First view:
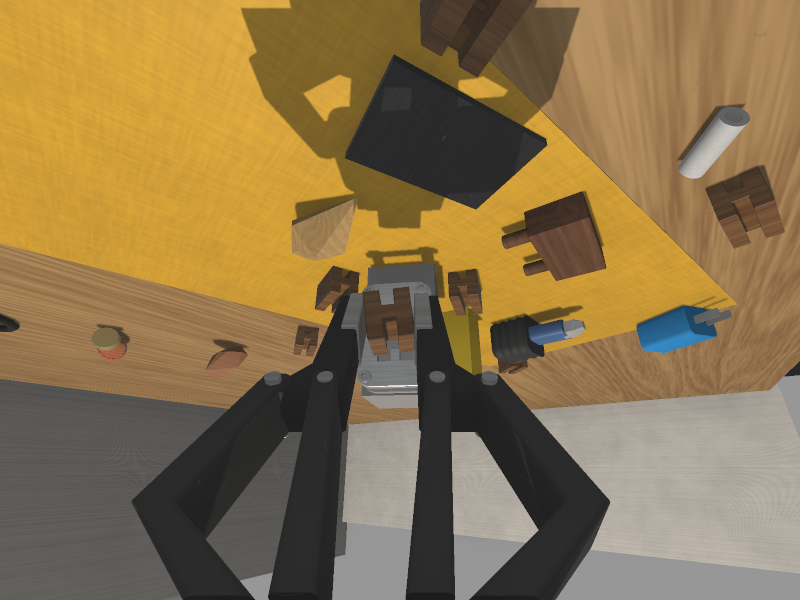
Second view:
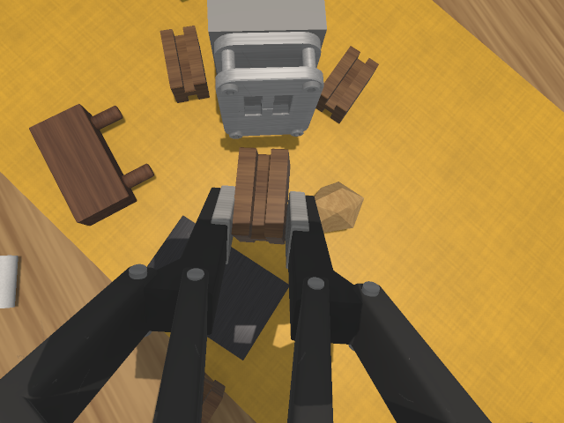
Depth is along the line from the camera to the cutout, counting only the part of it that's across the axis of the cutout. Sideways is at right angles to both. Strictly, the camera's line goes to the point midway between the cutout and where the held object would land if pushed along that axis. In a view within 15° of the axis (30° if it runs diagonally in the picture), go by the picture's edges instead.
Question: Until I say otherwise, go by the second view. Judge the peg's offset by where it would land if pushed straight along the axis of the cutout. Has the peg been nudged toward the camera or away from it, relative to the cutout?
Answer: Toward it
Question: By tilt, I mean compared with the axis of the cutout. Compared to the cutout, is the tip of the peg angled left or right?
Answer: Right.
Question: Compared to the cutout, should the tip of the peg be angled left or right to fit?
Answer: Left.
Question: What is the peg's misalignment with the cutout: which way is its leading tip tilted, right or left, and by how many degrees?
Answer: Right, 8 degrees
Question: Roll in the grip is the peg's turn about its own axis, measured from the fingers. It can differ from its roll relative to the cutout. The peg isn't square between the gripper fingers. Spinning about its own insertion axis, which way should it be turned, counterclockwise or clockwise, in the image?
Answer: clockwise
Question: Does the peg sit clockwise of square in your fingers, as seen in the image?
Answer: No
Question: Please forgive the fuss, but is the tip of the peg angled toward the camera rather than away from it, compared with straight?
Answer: No
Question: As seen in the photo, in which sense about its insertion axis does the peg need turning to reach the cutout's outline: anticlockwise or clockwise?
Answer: clockwise
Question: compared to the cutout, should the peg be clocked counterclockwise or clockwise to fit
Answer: clockwise
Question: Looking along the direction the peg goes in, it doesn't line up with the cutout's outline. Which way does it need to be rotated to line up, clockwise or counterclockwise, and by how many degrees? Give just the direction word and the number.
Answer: clockwise 7
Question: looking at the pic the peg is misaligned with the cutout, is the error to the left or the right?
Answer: to the left
